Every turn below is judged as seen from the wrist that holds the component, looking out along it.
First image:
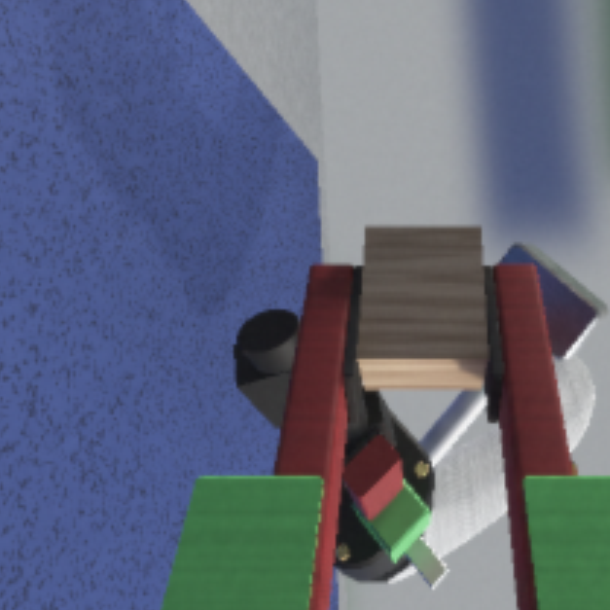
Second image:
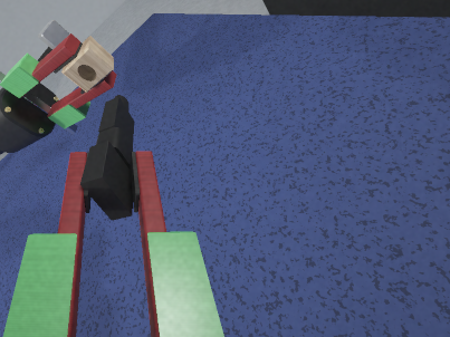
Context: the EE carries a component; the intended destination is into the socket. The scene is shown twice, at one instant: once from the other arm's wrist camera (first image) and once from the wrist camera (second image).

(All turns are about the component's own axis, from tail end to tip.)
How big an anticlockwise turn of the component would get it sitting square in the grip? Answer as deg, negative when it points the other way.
-29.0
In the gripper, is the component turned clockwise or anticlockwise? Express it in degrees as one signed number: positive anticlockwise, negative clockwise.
29.0
